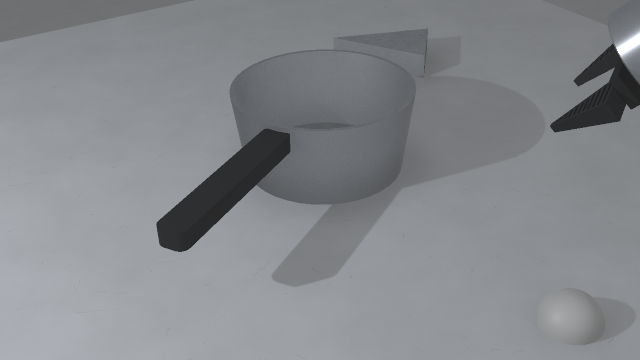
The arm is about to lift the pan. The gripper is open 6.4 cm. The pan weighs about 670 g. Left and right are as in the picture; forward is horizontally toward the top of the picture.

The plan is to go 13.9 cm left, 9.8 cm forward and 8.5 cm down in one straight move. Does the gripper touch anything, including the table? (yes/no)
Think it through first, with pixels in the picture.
Path of the gripper's tip: (565, 104) to (339, 147)
Height above the table: 11.9 cm to 3.5 cm
After 13.9 cm, a finger hits the pan at (405, 116).
Answer: yes
